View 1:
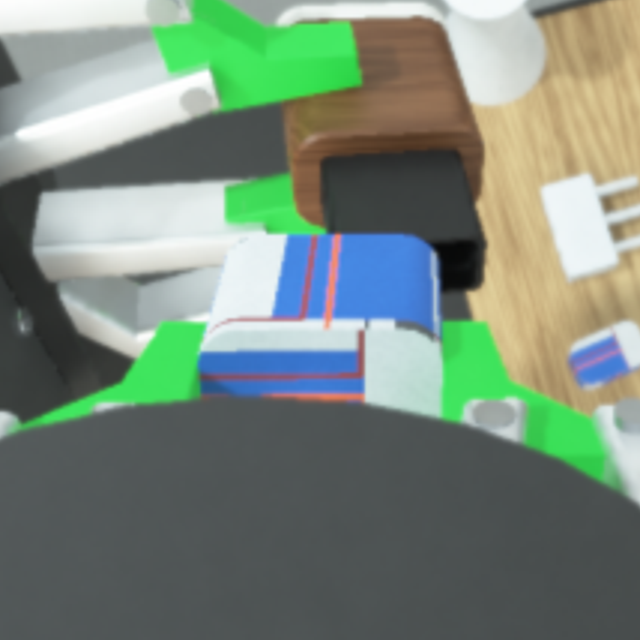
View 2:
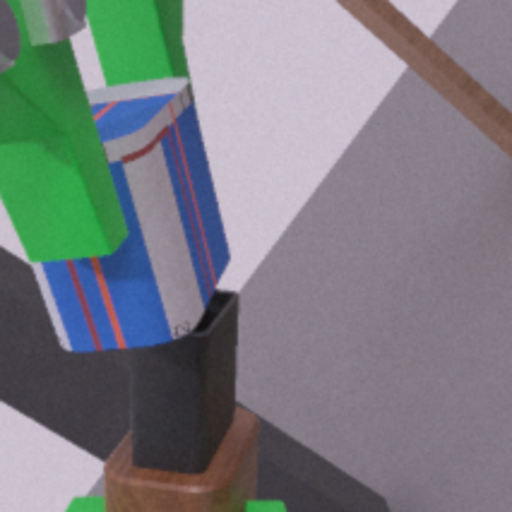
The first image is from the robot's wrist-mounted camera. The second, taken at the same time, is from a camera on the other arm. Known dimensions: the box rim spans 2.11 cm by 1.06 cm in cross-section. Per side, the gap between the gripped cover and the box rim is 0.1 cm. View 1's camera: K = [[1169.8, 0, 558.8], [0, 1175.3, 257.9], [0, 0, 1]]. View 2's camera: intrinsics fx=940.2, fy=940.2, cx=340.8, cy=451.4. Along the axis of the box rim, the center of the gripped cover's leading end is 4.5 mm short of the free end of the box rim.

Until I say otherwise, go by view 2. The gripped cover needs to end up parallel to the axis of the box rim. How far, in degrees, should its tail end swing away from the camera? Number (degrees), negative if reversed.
5

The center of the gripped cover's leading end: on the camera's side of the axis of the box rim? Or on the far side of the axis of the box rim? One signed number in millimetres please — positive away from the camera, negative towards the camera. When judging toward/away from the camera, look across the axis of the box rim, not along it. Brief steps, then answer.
View 2: leading end at (151, 298), box rim at (187, 308)
View 1: leading end at (333, 290), box rim at (411, 269)
Let g be the gap along the axis, d the offset away from view 2's camera, and s the offset to the right in view 2
s ≈ -4.8 mm
In view 2 it looks 1.1 mm out along the axis: 0.95 g + 0.31 d + 0.01 s = 1.1
In view 1 it looks -10.6 mm across the axis (right is positive): 1.0 d + 0.09 s = -10.6
Solving: g = 4.5 mm, d = -10.2 mm
So: -10.2

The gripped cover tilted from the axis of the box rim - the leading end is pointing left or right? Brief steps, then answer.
Leading end at (151, 298)
20 mm back along its center line: (104, 139)
If it were straight, that would be at (150, 133)
The difference has a component of 45.2 px left
At about 8.85 px/mm, that's 45.2 / 8.85 = 5.1 mm
Its tail end leans asin(5.1 / 20) = 15° that way, so its leading end points right
So: right

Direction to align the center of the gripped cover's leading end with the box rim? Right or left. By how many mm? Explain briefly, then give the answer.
Leading end at (151, 298), box rim at (187, 308)
Gap along the axis ≈ 4.5 mm
Pushed straight on, it lands at (151, 332)
Its miss has a component of 36.3 px left
Scale that way ≈ 7.59 px/mm
Offset = 36.3 / 7.59 = 4.8 mm
So: right, 4.8 mm

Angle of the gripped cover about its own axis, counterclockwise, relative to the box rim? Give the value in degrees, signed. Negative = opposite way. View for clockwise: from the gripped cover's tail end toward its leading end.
0
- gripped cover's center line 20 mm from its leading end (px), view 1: (324, 376)
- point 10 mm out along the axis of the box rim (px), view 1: (422, 320)
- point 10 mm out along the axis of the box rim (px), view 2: (188, 236)
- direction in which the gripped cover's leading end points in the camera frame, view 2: [0.16, 0.82, 0.55]
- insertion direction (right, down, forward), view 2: [-0.08, 0.89, 0.44]
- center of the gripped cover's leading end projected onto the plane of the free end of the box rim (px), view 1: (330, 267)

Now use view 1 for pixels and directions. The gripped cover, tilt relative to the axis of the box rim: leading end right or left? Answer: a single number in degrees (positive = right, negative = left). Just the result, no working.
7

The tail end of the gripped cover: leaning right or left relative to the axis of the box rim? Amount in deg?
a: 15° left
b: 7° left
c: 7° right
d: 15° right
b
